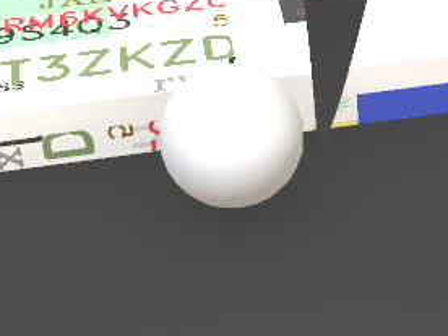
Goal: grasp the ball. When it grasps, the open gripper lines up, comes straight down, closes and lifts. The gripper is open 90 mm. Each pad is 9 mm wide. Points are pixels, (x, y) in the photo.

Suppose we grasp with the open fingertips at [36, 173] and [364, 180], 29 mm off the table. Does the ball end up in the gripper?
No.
